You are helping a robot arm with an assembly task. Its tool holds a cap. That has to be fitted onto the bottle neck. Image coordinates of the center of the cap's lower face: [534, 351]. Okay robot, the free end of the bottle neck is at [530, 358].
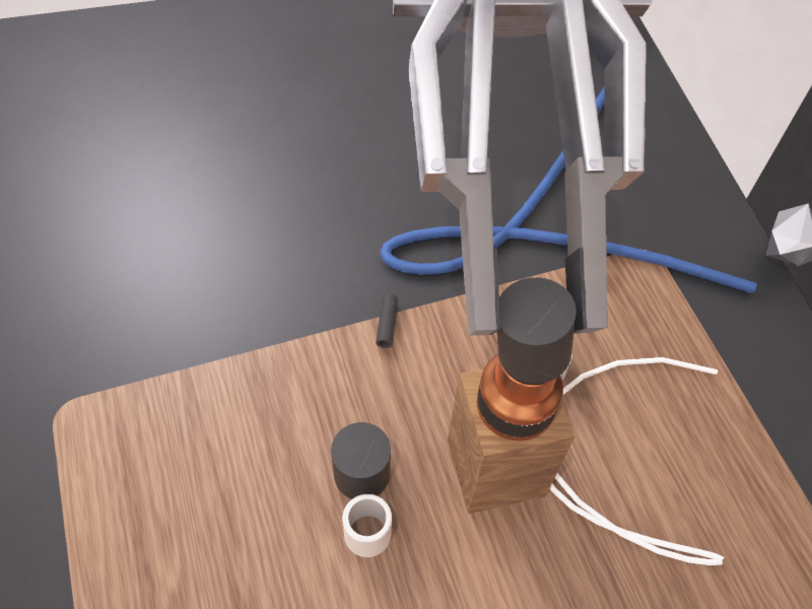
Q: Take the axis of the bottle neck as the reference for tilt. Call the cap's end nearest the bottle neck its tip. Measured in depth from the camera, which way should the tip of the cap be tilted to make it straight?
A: Toward the camera

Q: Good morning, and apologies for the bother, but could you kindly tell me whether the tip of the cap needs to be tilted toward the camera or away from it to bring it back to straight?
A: Toward

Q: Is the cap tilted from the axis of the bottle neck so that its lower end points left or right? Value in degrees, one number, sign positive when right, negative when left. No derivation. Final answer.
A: 8

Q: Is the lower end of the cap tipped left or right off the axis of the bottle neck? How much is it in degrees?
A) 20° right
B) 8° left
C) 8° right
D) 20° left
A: C

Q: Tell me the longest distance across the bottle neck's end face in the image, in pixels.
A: 60

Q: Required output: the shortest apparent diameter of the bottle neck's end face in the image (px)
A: 50

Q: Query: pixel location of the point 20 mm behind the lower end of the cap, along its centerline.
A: [535, 325]

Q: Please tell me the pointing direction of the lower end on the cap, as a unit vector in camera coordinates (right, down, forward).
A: [0.11, 0.52, 0.85]

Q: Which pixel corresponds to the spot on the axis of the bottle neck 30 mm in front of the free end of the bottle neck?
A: [543, 318]

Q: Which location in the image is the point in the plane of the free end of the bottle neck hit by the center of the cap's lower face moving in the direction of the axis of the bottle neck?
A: [532, 359]

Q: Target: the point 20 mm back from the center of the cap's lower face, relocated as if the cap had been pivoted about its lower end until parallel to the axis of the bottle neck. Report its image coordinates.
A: [543, 324]

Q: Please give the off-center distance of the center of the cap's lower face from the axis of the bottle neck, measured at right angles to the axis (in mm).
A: 0.6
